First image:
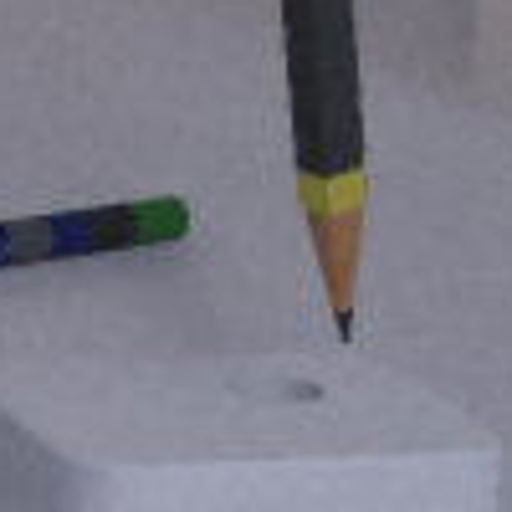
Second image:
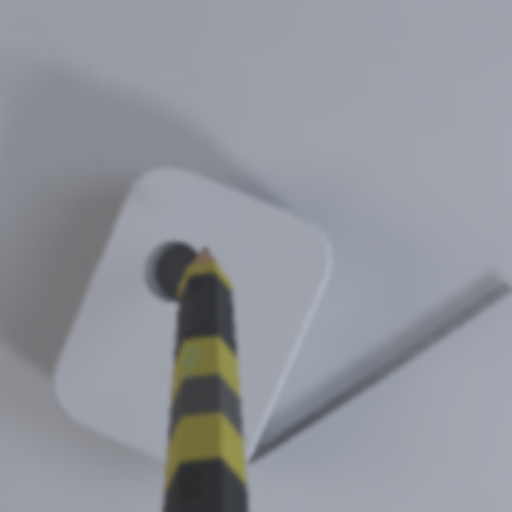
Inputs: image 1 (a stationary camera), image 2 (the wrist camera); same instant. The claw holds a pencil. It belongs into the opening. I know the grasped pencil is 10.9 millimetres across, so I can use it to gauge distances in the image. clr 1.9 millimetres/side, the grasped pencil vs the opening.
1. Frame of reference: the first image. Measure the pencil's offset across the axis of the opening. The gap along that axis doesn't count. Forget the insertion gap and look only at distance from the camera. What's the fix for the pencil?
Move it away from the camera.
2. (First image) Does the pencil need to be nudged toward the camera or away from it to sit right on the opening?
Away from it
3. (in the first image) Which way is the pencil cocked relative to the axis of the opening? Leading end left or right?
right
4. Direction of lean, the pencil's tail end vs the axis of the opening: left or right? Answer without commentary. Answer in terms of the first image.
left
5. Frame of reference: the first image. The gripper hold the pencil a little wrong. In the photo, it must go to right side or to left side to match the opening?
Left side
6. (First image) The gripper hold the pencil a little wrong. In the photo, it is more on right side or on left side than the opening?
Right side
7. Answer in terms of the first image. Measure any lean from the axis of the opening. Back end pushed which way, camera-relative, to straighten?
Away from the camera.
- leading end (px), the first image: (346, 341)
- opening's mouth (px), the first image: (275, 388)
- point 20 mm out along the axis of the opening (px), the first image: (288, 254)
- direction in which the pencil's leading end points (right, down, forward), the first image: [0.06, 0.90, 0.44]
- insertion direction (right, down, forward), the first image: [-0.10, 0.98, 0.14]
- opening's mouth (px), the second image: (174, 271)
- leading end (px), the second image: (205, 248)
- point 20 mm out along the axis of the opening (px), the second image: (163, 270)
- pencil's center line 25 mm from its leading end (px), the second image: (205, 286)
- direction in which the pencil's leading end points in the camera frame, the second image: [0.00, -0.29, 0.96]
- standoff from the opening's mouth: 8.4 mm
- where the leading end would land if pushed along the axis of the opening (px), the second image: (208, 250)
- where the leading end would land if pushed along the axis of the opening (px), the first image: (340, 397)
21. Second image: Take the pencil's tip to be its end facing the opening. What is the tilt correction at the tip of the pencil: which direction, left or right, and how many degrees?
Right, 5°
